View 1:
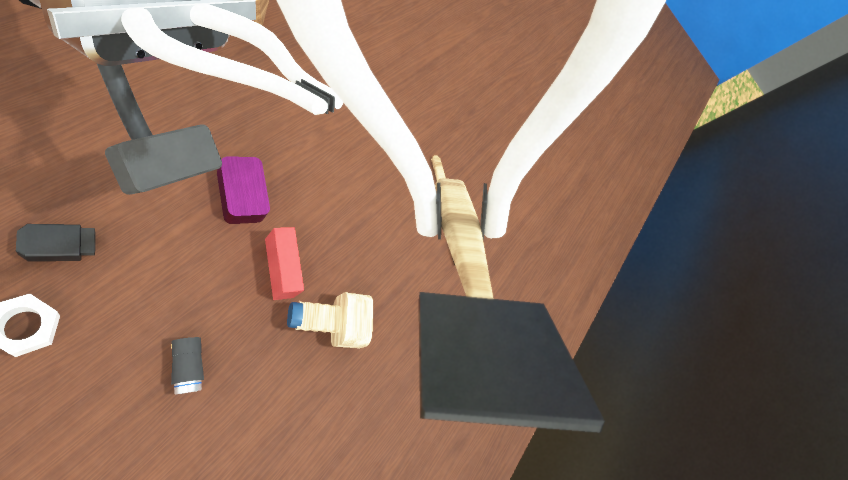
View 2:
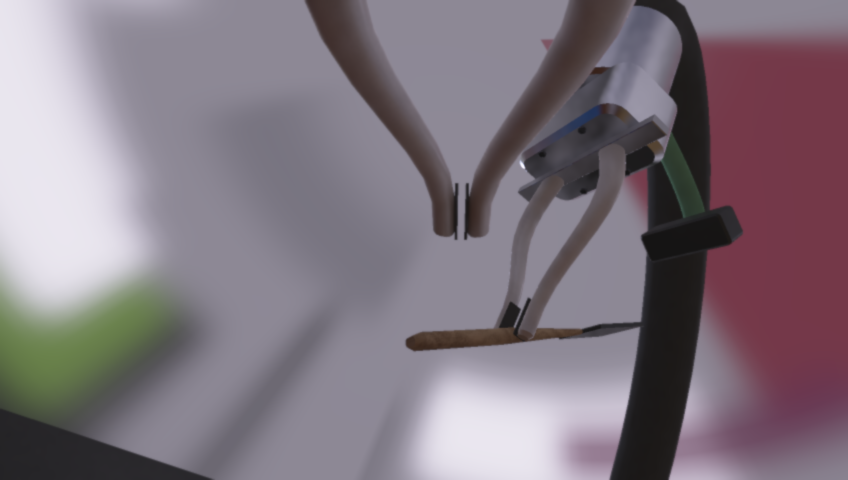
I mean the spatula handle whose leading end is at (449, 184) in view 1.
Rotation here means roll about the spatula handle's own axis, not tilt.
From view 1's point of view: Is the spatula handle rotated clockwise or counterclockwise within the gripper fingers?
Clockwise
